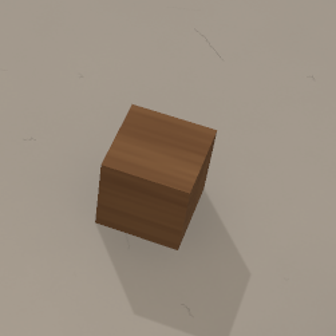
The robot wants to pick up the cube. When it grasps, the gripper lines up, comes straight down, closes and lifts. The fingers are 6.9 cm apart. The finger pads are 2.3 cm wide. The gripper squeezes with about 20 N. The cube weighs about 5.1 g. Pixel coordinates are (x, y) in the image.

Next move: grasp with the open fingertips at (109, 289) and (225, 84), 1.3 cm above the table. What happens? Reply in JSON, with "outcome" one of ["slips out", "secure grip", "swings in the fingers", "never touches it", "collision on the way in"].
{"outcome": "secure grip"}
